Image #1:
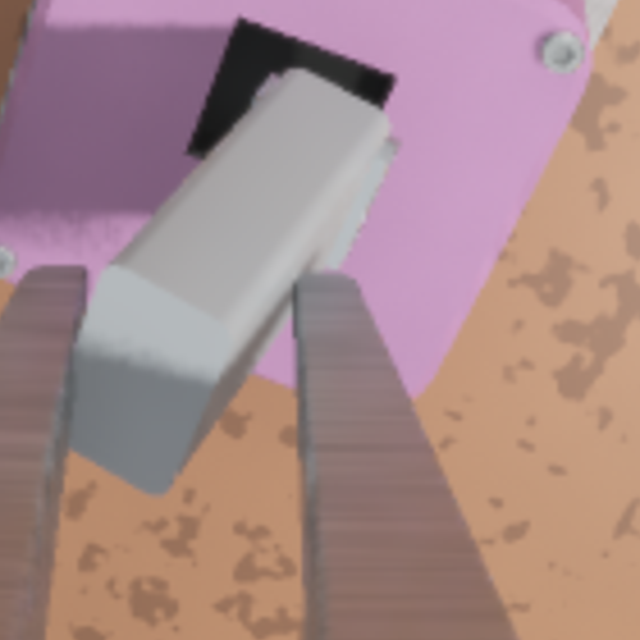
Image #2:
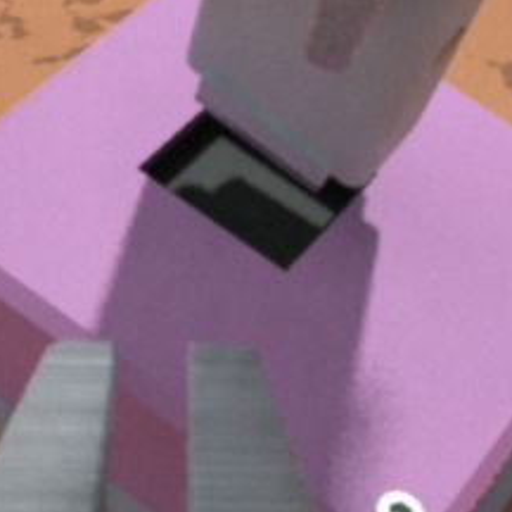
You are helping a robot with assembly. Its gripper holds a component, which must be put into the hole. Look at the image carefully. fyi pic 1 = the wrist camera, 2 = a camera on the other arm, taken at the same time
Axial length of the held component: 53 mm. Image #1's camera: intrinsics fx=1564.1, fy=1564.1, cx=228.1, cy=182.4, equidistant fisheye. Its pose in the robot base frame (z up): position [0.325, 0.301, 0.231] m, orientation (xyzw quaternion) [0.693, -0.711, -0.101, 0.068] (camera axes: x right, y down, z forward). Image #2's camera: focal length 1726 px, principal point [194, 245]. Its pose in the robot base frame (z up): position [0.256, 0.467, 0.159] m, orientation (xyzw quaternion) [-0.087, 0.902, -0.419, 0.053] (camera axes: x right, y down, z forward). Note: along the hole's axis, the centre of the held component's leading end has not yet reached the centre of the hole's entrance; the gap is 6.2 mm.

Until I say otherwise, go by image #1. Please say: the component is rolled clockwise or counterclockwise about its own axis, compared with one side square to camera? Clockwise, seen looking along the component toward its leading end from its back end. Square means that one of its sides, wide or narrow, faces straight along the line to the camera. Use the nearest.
Counterclockwise
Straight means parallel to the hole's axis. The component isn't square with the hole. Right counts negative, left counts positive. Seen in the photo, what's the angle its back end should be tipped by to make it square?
-15°
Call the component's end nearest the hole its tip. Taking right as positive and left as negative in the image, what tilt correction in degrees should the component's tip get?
-15°
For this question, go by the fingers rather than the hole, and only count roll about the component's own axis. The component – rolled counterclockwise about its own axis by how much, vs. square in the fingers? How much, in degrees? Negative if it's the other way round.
-18
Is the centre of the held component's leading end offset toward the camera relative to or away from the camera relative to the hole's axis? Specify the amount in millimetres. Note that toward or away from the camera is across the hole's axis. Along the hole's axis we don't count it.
Away, 0.3 mm
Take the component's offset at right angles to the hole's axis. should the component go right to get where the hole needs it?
no
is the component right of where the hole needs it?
yes
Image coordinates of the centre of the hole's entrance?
[289, 116]
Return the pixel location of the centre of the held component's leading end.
[323, 149]
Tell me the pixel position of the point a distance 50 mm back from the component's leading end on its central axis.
[150, 368]
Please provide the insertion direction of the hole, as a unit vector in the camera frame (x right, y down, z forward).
[0.15, -0.50, 0.85]
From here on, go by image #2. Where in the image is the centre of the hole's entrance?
[259, 171]
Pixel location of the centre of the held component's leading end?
[292, 112]
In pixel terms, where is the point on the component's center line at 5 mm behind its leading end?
[301, 91]
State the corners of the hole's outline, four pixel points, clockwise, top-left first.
[144, 168], [237, 84], [370, 173], [284, 265]
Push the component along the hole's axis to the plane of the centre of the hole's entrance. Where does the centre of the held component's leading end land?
[279, 146]
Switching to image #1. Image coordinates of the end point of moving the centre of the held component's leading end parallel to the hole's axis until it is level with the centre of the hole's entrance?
[328, 126]
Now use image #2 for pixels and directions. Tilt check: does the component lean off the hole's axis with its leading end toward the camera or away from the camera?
Away
